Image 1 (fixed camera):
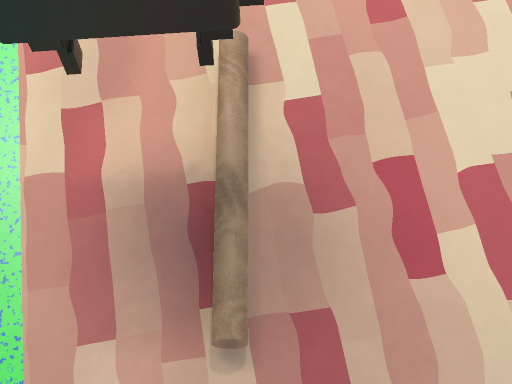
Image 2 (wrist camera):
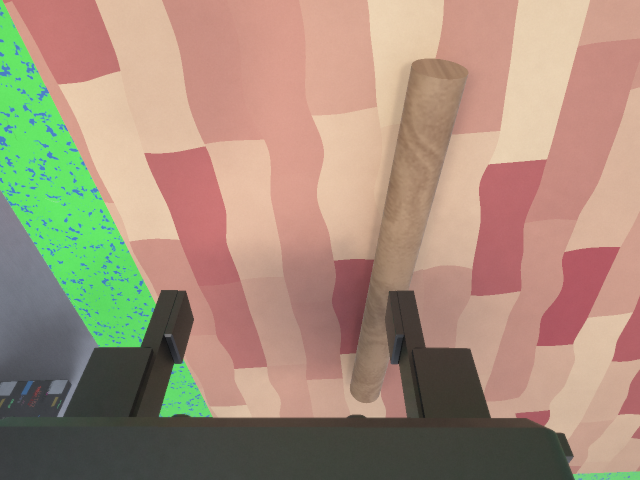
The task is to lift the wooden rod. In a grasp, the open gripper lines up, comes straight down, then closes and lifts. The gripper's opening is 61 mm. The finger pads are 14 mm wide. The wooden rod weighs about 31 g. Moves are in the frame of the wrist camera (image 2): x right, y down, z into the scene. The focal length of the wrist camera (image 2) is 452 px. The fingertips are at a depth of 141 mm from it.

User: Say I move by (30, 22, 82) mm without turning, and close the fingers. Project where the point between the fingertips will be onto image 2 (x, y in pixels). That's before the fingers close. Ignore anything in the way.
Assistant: (361, 325)

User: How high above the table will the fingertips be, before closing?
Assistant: 16 mm

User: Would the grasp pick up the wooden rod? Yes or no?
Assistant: No
